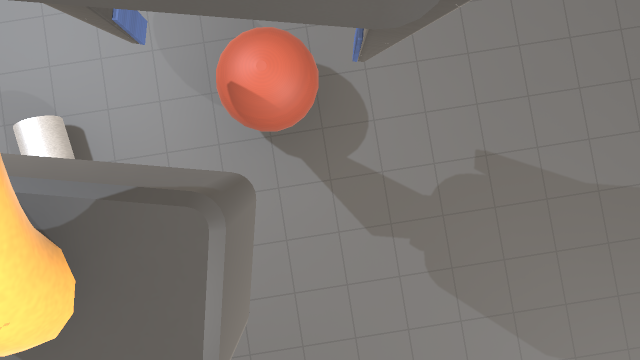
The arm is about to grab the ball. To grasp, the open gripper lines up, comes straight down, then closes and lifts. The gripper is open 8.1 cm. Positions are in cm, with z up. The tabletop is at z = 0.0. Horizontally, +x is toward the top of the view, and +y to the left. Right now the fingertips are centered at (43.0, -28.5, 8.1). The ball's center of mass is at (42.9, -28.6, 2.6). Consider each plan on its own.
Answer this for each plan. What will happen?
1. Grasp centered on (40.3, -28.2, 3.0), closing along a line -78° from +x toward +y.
A finger catches its edge, and pushes it aside.
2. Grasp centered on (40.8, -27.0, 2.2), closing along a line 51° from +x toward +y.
A finger catches its edge, and pushes it aside.
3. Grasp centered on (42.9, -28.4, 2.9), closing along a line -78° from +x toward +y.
It's held firmly, and lifts cleanly.
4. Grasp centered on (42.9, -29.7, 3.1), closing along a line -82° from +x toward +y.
It's held firmly, and lifts cleanly.
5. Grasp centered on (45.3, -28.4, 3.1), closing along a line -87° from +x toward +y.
It slips out as the fingers close.
